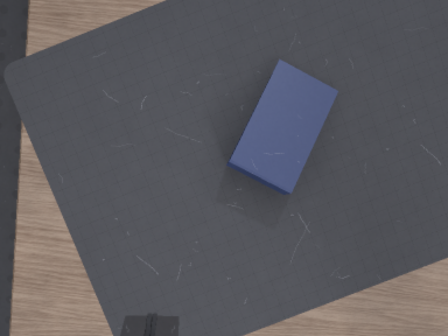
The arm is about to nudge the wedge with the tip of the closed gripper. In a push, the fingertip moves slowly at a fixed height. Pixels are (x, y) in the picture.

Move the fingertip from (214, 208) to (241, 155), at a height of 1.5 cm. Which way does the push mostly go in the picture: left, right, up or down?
up

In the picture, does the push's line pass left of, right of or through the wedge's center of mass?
Left of it

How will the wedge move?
It slides, and turns clockwise by about 10° (seen from above).
